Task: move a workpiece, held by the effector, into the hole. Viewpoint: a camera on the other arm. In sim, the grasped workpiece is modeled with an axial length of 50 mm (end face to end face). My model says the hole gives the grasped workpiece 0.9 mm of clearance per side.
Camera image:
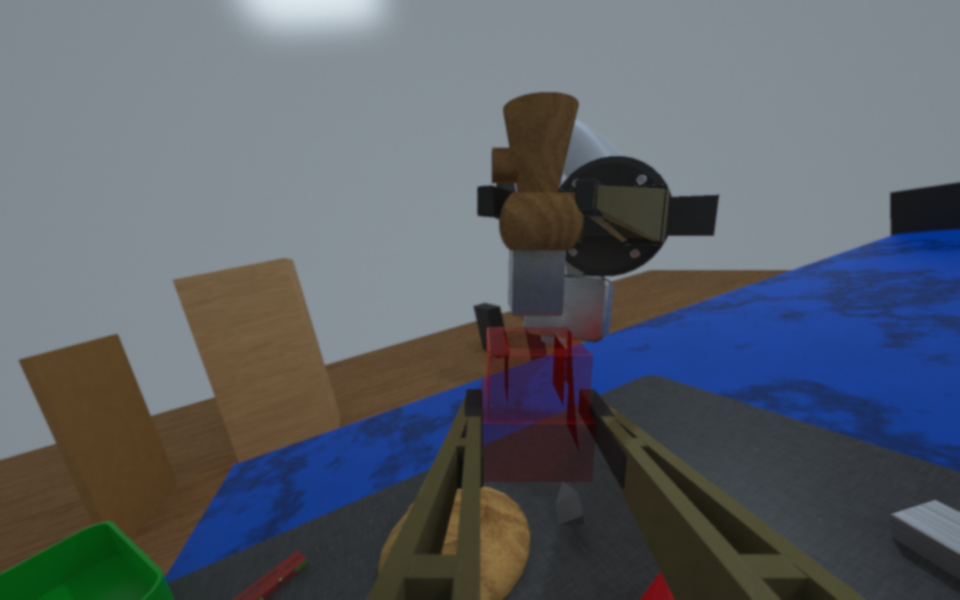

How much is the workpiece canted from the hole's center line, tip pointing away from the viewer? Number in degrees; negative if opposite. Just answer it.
0

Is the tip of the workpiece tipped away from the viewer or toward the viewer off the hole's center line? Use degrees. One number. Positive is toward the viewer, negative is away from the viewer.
0

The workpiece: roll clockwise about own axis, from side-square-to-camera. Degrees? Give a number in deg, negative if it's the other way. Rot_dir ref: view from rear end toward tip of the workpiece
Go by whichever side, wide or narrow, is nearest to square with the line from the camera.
-9

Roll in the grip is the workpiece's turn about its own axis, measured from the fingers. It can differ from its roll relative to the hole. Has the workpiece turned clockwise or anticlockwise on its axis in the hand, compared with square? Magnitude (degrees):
27 degrees anticlockwise

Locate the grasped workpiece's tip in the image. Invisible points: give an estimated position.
[533, 310]

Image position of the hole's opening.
[533, 338]

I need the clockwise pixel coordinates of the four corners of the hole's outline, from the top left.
[505, 331], [554, 331], [566, 347], [508, 347]

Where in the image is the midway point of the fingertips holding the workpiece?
[531, 198]

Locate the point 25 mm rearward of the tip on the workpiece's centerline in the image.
[536, 215]

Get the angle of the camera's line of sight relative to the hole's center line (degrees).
73

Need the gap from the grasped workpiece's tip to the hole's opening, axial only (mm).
8.1

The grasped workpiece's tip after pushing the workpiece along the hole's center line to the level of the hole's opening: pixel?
[532, 338]
